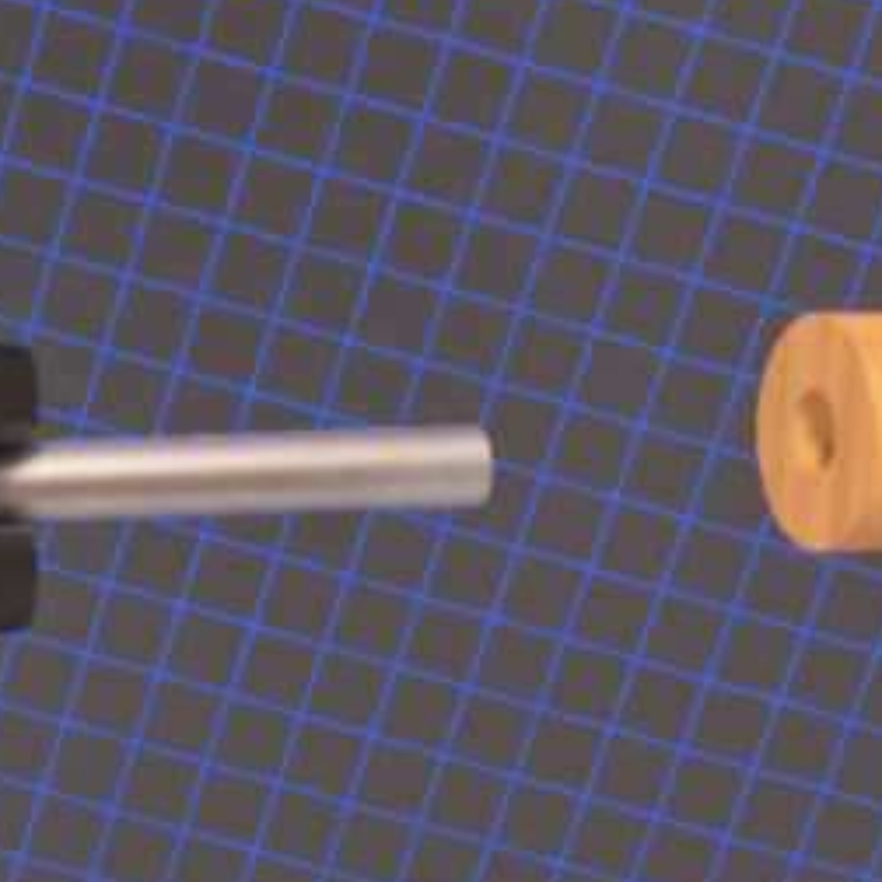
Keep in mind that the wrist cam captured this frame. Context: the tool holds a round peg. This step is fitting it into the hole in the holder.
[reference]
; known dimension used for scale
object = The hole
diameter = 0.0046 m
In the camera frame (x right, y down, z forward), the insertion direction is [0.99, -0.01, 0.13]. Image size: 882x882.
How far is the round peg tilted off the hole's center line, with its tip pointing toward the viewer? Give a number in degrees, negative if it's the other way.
0
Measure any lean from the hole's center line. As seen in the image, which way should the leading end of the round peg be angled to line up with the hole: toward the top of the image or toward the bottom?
bottom
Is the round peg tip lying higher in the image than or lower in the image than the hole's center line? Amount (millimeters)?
1.5 mm lower
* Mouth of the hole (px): (813, 432)
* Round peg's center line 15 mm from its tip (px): (196, 476)
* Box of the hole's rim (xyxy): [792, 389, 835, 475]
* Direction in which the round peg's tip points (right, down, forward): [0.99, -0.04, 0.12]
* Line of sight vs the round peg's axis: 69 degrees
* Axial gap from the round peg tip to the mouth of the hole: 18.4 mm
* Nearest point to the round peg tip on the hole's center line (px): (479, 435)
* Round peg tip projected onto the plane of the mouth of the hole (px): (809, 461)
